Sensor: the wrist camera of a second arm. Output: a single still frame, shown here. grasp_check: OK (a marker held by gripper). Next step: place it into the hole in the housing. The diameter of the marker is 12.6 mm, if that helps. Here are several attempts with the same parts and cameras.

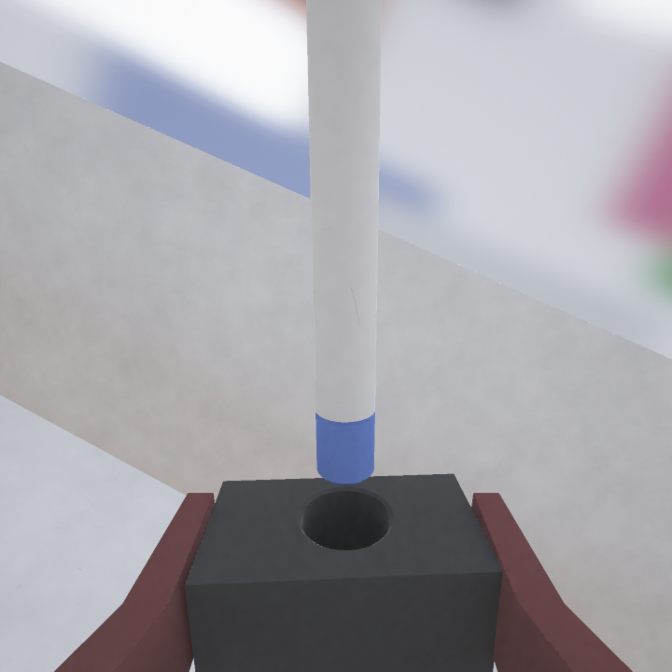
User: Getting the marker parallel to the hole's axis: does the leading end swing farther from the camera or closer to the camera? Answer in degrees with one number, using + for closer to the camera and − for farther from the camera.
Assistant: 0
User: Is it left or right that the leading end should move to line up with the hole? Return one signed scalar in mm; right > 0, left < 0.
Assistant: 0.0
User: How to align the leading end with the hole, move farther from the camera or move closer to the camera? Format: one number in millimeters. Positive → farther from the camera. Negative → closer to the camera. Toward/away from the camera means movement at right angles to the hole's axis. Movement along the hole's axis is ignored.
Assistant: 0.0
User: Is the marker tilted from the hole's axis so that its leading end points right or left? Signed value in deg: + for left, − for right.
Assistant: 0
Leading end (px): (345, 471)
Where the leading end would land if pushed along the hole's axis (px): (345, 515)

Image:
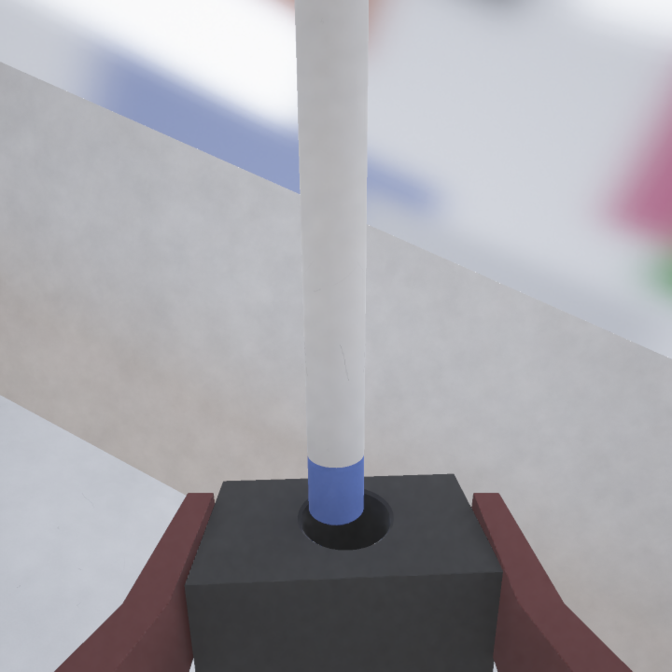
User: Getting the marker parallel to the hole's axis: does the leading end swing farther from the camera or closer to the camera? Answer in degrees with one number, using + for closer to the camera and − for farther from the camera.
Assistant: 0
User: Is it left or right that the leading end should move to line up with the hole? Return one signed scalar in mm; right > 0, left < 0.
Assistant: 2.1
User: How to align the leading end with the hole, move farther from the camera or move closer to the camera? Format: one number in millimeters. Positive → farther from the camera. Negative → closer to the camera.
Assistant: -1.6
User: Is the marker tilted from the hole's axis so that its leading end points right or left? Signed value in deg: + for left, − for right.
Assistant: 0
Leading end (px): (336, 509)
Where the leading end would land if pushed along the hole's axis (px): (336, 510)

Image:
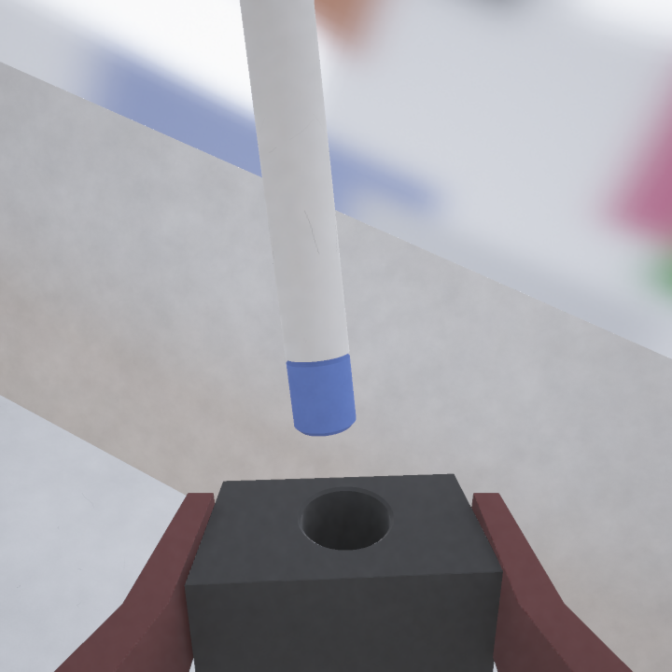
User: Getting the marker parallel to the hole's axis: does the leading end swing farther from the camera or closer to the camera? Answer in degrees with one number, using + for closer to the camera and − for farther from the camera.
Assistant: -5
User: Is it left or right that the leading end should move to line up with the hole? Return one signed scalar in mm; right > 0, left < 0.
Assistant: 4.1
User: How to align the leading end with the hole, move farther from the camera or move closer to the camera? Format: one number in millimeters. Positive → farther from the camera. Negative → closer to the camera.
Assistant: 4.4
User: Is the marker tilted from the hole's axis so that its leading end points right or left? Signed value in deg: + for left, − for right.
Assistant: -5
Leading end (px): (325, 425)
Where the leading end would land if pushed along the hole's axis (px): (327, 528)

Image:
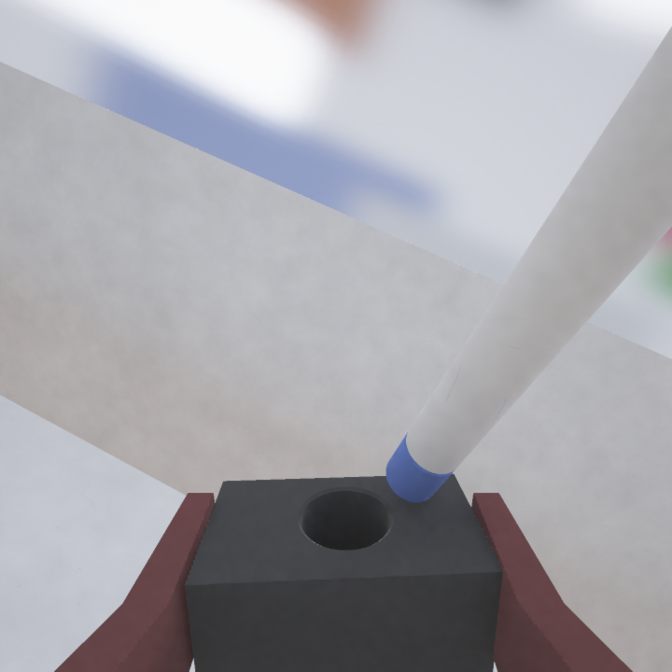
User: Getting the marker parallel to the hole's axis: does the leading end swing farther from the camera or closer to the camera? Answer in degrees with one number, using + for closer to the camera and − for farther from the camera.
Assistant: 29
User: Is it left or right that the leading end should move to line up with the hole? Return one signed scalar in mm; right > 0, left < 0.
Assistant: -14.7
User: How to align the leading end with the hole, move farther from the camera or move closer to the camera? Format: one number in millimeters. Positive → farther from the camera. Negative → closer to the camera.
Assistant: -8.2
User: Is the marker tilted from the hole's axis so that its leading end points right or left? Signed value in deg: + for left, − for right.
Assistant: 17
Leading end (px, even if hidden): (409, 478)
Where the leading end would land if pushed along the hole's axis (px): (408, 496)

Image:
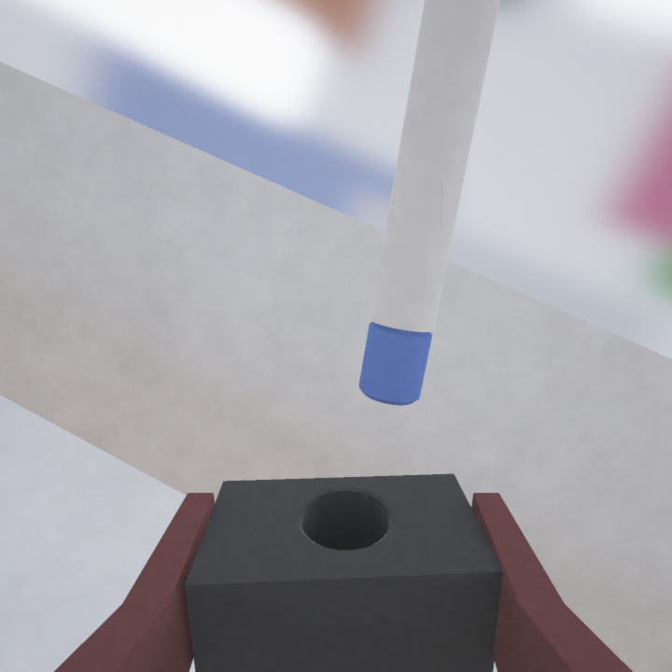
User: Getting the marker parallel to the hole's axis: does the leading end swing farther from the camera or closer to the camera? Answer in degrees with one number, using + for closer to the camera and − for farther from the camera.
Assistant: -4
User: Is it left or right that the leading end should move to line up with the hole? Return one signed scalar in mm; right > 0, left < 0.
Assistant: -8.9
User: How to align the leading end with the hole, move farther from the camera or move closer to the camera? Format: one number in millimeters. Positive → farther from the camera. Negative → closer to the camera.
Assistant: 1.7
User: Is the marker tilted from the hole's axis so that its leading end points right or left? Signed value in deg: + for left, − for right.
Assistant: 9
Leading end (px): (388, 395)
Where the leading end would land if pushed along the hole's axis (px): (385, 521)
